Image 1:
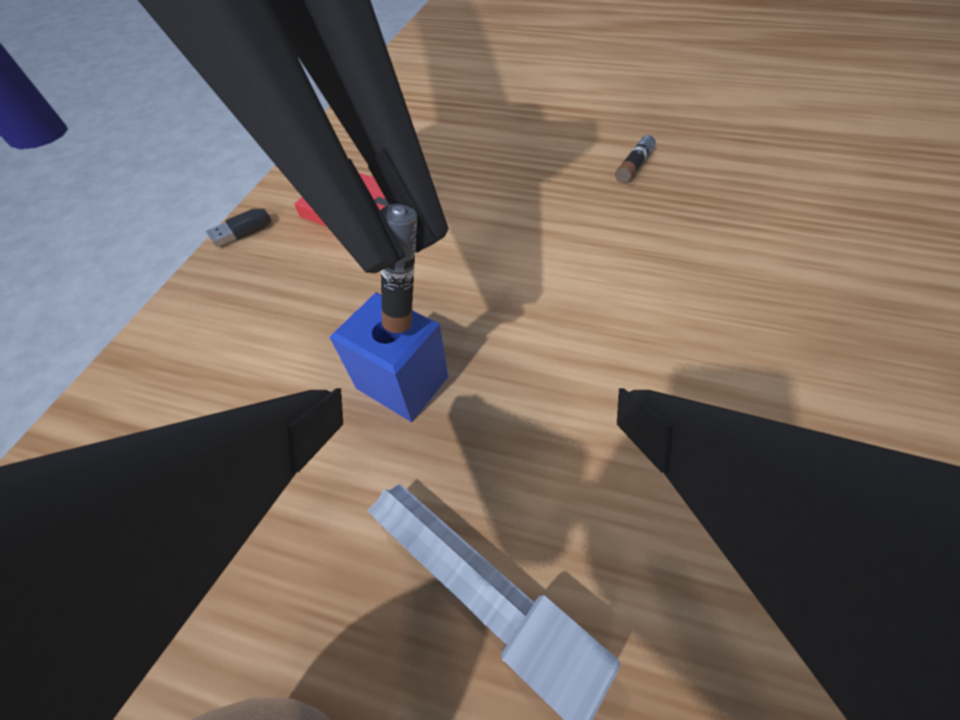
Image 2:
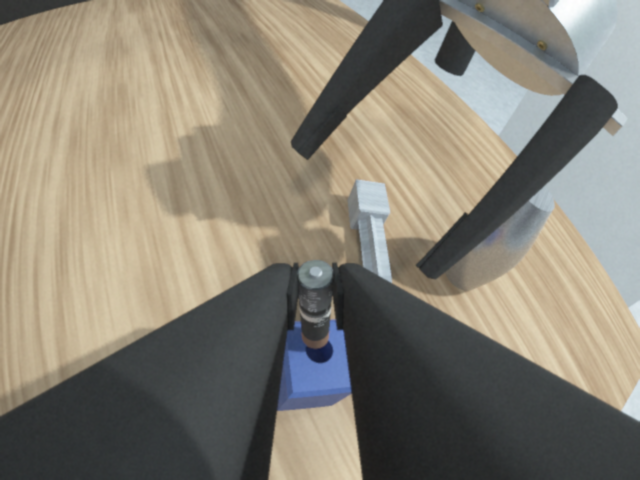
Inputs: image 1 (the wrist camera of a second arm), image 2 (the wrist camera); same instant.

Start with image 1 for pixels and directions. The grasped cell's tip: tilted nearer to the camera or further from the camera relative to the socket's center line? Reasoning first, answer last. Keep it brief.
Tip at (396, 323)
30 mm back along its center line: (397, 254)
If it were straight, that would be at (378, 260)
The difference has a component of 3.0 px further from the camera
At about 2.24 px/mm, that's 3.0 / 2.24 = 1.3 mm
Its rear end leans asin(1.3 / 30) = 2° that way, so its tip points nearer to the camera
Final answer: Nearer

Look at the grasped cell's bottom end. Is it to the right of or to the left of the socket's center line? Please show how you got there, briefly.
Tip at (396, 323), socket at (387, 331)
Gap along the axis ≈ 5.2 mm
Pushed straight in, it lands at (399, 332)
Its miss has a component of 11.6 px to the right
Scale that way ≈ 2.74 px/mm
Offset = 11.6 / 2.74 = 4.2 mm
Final answer: Right

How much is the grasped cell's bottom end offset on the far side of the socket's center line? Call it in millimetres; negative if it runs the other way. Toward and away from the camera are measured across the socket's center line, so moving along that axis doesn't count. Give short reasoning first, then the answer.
Image 1: tip at (396, 323), socket at (387, 331)
Image 2: tip at (315, 336), socket at (319, 349)
Let g be the gap along the axis, d the offset away from image 1's camera, and s the offset to the right in image 1
s ≈ 4.2 mm
In image 1 it looks 1.8 mm out along the axis: 0.64 g + 0.76 d - 0.02 s = 1.8
In image 2 it looks 3.4 mm out along the axis: 0.37 g - 0.93 d - 0.06 s = 3.4
Solving: g = 5.2 mm, d = -1.9 mm
Final answer: -1.9

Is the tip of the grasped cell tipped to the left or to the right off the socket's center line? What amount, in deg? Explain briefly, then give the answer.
Tip at (396, 323)
30 mm back along its center line: (397, 254)
If it were straight, that would be at (378, 260)
The difference has a component of 20.5 px to the right
At about 3.31 px/mm, that's 20.5 / 3.31 = 6.2 mm
Its rear end leans asin(6.2 / 30) = 12° that way, so its tip points to the left
Final answer: 12° left
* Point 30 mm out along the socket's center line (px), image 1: (367, 272)
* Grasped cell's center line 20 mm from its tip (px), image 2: (315, 312)
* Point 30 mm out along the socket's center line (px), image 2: (339, 322)
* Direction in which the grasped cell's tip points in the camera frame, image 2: [0.00, 0.63, 0.77]
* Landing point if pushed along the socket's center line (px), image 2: (312, 340)
